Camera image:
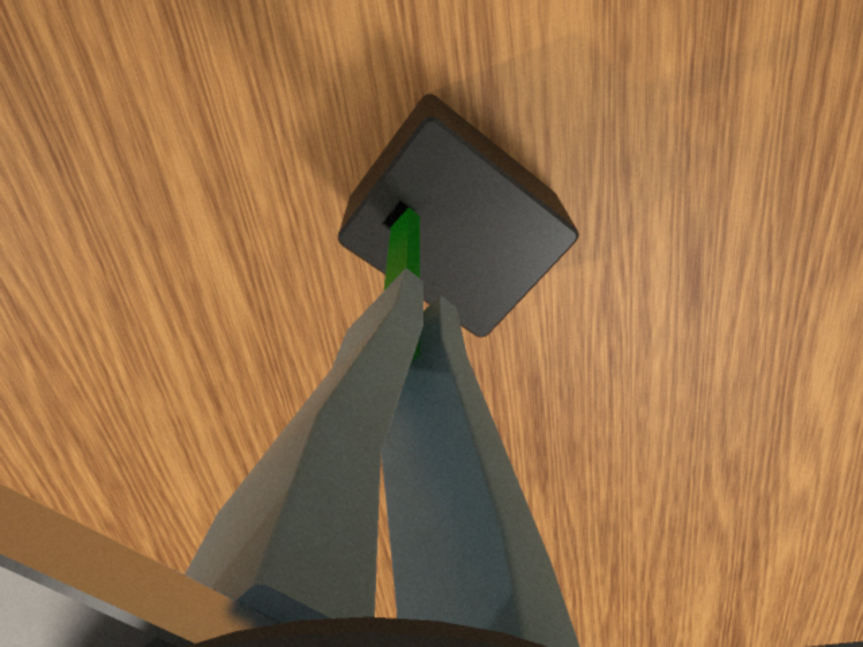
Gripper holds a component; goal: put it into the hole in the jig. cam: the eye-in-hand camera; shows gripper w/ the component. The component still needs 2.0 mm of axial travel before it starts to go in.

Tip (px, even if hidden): (405, 221)
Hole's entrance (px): (397, 217)
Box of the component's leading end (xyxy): [392, 208, 418, 234]
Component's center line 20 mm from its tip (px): (403, 245)
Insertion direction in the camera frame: [-0.02, -0.49, 0.87]
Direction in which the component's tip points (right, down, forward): [-0.02, -0.49, 0.87]
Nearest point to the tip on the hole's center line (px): (397, 219)
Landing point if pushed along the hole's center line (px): (405, 219)
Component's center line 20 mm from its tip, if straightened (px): (403, 245)
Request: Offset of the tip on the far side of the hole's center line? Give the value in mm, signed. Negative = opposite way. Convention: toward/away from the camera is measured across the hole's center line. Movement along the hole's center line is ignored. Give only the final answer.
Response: 0.6
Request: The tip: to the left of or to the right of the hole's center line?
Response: Right
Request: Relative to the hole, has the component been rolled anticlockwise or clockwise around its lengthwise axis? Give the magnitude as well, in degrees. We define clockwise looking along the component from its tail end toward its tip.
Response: Clockwise, 4.0°
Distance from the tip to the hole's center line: 2.7 mm
